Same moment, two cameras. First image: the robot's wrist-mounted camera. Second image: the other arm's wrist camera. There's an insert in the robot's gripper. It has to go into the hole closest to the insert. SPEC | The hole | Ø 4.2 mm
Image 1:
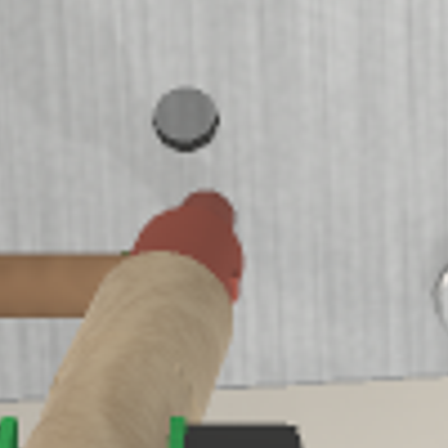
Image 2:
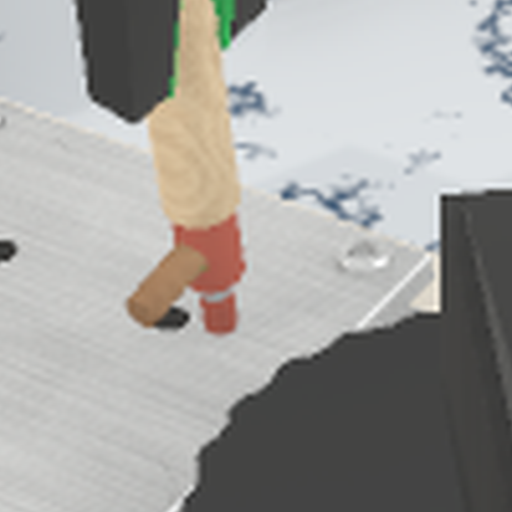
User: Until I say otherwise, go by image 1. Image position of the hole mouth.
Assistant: [185, 119]
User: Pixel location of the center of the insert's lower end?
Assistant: [207, 216]
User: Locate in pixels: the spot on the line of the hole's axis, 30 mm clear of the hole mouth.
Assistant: [204, 234]
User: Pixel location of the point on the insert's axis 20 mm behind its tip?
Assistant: [160, 325]
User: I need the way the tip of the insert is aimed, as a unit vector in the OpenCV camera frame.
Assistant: [0.09, -0.41, 0.91]
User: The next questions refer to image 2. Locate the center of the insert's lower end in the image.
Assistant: [221, 323]
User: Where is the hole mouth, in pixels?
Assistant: [170, 319]
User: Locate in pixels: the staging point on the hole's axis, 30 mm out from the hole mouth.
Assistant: [148, 81]
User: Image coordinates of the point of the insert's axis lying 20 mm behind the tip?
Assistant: [199, 190]
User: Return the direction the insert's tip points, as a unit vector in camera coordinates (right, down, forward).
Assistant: [0.09, 0.80, 0.59]
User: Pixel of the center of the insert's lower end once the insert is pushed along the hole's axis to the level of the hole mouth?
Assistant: [222, 332]
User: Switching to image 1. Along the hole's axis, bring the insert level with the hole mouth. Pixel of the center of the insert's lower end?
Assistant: [206, 212]
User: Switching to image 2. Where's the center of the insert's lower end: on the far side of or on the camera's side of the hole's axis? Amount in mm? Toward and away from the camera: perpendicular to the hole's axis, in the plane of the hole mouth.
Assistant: 3.1 mm to the camera's side
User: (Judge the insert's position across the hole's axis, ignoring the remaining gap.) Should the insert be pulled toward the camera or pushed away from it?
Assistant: pushed
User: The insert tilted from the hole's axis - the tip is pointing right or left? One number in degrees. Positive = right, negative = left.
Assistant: 3
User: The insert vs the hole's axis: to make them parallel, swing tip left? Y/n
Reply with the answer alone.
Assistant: yes
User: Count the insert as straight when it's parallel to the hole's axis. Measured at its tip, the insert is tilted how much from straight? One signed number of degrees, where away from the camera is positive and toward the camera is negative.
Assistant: +11°
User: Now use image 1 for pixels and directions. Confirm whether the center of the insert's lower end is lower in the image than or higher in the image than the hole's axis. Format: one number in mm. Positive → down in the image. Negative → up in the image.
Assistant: 6.0
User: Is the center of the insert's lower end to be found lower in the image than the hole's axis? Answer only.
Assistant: yes
